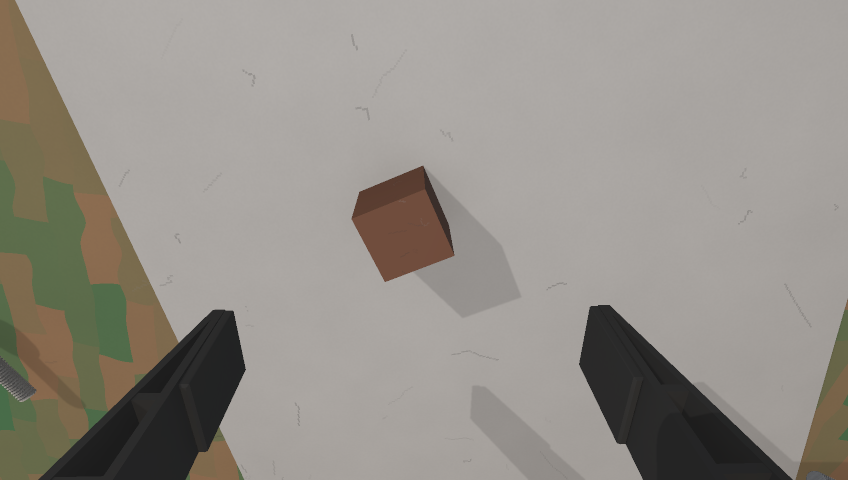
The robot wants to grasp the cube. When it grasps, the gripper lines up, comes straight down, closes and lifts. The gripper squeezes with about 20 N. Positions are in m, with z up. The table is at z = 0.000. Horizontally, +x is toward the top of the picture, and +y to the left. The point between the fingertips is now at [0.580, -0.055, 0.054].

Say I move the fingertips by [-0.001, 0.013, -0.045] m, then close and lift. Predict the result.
It's held firmly, and lifts cleanly.

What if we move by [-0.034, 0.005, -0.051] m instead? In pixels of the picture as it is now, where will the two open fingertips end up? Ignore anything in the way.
[290, 327] and [507, 324]
